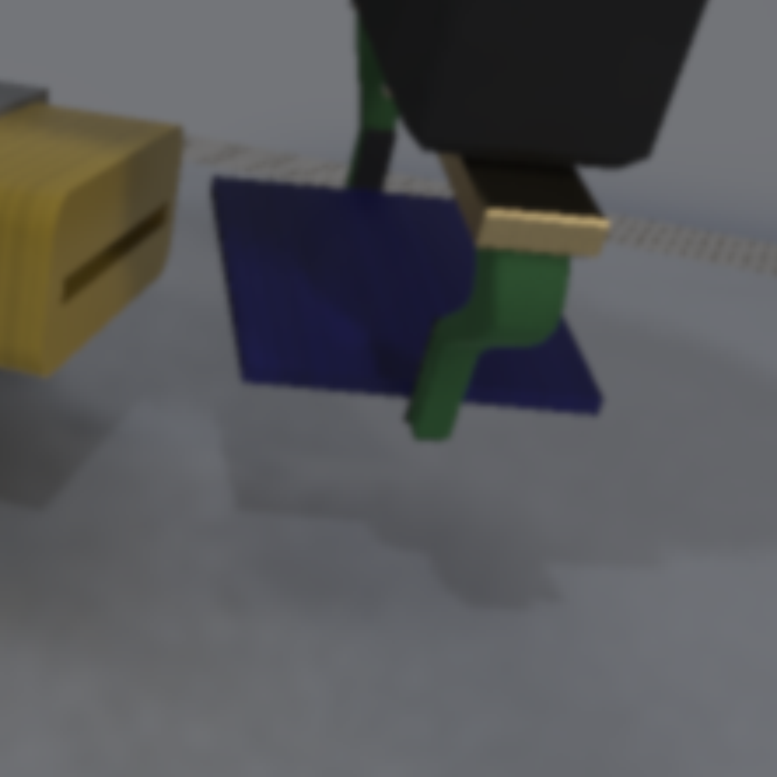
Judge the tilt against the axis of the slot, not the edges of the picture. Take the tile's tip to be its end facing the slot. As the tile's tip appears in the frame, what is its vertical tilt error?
Tip tilted down

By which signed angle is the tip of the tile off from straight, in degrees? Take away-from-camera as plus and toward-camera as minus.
-20°

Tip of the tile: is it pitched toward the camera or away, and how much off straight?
Toward, 20°

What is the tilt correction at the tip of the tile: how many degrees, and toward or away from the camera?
20° away from the camera

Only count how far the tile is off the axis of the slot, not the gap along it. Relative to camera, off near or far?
Far

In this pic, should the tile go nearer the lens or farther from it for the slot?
Nearer
